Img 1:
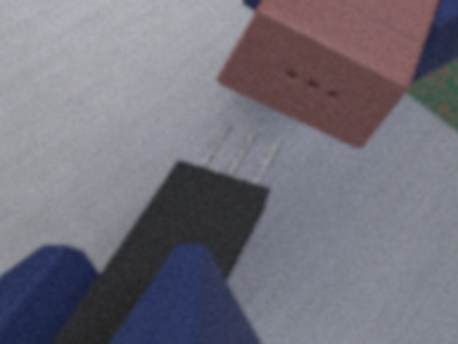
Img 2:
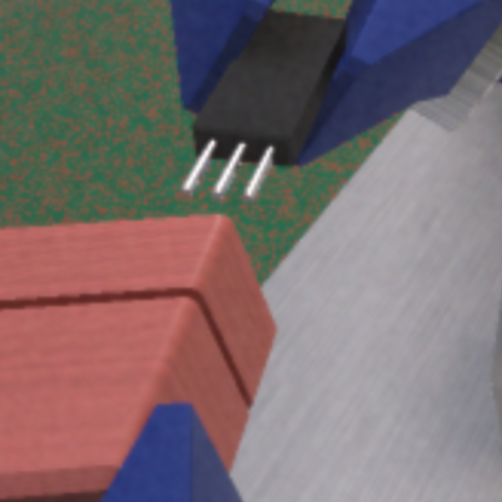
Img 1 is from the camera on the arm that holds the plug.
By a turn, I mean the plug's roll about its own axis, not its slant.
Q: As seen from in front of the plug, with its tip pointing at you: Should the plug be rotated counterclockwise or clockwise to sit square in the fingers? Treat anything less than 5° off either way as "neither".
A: clockwise

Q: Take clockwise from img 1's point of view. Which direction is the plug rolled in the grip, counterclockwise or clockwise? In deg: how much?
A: clockwise, 28.2°
